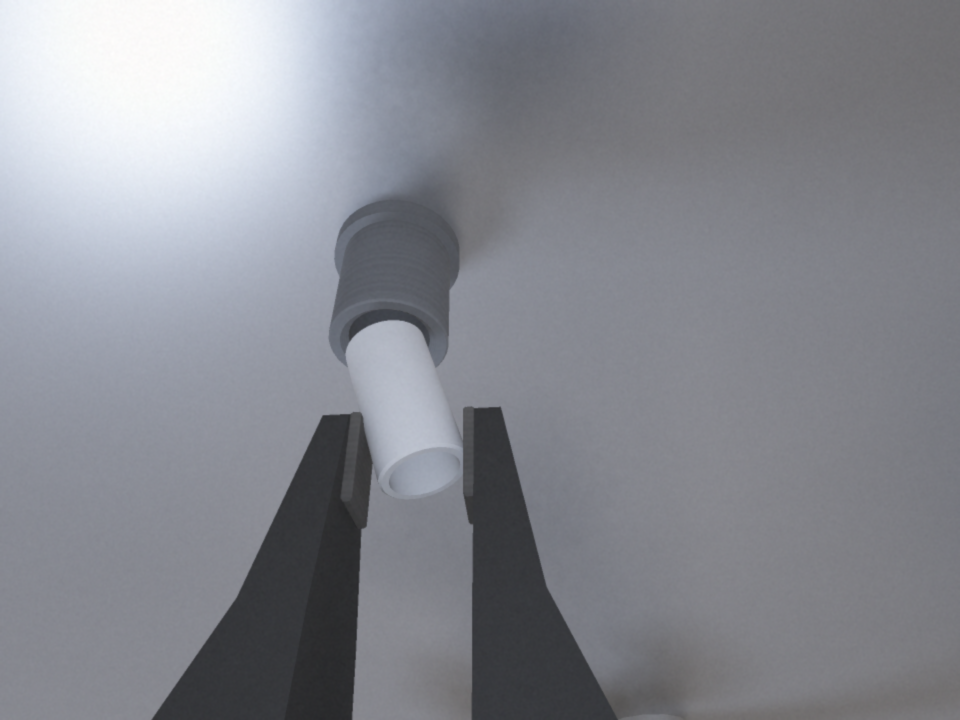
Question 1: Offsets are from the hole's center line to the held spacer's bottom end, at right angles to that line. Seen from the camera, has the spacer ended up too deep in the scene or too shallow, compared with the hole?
Too shallow
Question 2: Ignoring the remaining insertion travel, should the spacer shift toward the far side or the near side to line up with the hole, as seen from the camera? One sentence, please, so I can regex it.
It should shift toward the far side.
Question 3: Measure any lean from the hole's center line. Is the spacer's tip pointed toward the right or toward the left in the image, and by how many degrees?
Toward the left, 17°
